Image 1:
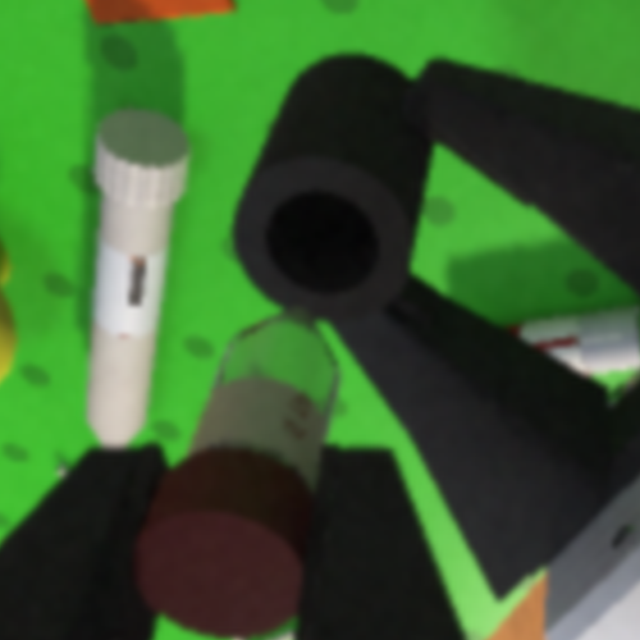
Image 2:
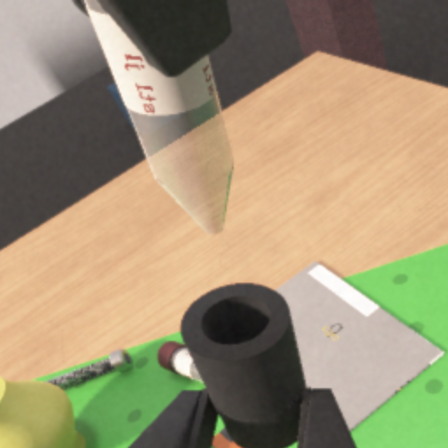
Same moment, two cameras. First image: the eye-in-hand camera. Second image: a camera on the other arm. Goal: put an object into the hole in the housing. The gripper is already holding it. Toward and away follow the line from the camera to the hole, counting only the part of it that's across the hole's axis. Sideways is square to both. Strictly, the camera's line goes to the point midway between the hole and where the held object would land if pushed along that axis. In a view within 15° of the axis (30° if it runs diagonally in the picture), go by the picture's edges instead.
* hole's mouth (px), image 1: (322, 243)
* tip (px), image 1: (298, 318)
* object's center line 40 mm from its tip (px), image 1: (234, 530)
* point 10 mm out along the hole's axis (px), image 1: (311, 280)
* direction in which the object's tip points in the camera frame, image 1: [0.01, -0.64, 0.77]
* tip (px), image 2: (214, 228)
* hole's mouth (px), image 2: (235, 319)
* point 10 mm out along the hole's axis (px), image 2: (223, 283)
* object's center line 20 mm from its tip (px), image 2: (177, 114)
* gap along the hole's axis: 22 mm
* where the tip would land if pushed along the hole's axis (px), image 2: (243, 317)
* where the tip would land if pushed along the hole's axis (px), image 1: (325, 232)
